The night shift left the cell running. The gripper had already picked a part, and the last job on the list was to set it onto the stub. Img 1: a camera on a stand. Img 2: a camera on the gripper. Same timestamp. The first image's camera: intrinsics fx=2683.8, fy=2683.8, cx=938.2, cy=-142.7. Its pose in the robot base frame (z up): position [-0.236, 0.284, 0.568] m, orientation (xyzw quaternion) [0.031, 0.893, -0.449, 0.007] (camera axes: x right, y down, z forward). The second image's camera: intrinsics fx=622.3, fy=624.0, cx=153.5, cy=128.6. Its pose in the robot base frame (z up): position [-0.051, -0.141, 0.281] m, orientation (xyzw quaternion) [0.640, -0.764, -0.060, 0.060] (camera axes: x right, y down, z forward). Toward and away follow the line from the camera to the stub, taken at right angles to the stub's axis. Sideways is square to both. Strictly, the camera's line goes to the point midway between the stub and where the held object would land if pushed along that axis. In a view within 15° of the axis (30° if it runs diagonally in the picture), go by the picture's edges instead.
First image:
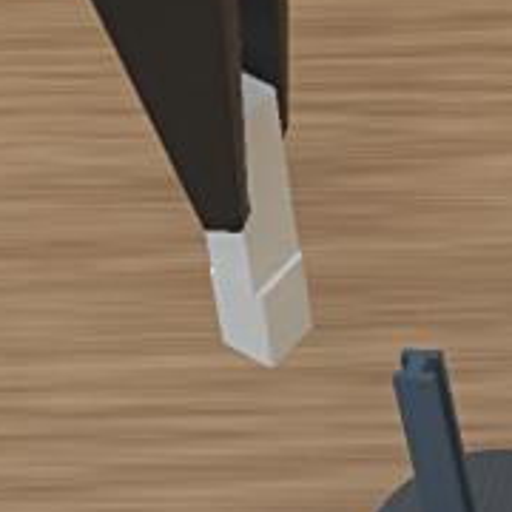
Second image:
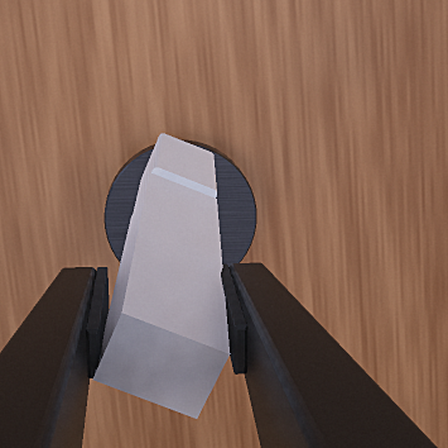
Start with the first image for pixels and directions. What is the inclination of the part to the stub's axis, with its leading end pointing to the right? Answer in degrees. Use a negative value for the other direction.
-4

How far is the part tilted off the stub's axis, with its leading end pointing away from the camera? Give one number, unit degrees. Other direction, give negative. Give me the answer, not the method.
+7

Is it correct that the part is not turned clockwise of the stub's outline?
No

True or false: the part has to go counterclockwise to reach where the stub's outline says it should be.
True.

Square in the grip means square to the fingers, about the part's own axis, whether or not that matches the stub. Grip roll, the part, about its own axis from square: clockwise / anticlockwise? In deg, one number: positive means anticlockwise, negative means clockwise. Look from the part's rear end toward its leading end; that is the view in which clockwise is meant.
-23

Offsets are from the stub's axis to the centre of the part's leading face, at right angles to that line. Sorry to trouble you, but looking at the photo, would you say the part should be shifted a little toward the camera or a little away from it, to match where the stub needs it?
toward

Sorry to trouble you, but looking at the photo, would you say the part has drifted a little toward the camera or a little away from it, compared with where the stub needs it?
away

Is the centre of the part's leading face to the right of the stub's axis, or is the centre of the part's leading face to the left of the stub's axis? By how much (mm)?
30 mm left
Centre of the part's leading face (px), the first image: (268, 333)
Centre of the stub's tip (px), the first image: (416, 362)
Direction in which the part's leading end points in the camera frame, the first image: [-0.06, 0.74, 0.67]
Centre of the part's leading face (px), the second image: (176, 168)
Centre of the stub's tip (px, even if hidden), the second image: (170, 289)
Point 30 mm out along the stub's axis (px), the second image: (175, 347)
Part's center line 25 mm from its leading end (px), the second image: (173, 208)
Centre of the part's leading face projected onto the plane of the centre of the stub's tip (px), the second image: (176, 163)
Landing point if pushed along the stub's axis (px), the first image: (272, 348)
